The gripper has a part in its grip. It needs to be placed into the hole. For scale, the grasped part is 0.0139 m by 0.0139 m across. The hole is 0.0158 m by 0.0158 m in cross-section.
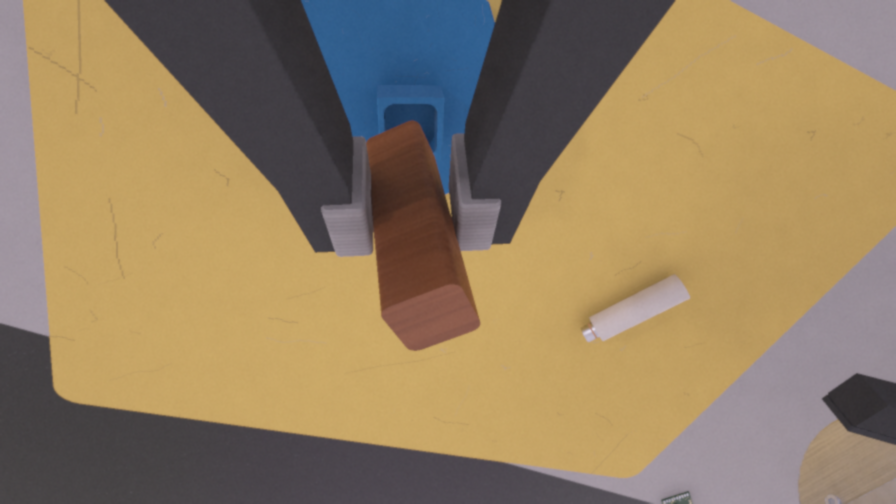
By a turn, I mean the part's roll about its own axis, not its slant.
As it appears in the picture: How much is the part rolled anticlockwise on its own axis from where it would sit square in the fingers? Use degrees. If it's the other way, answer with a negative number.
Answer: 21
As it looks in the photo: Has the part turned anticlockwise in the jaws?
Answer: Yes
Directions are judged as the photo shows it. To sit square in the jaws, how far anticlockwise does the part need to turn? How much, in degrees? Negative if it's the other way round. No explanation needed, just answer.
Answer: -21
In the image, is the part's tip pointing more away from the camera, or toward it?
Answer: Away
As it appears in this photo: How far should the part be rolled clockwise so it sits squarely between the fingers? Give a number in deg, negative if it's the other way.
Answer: 21
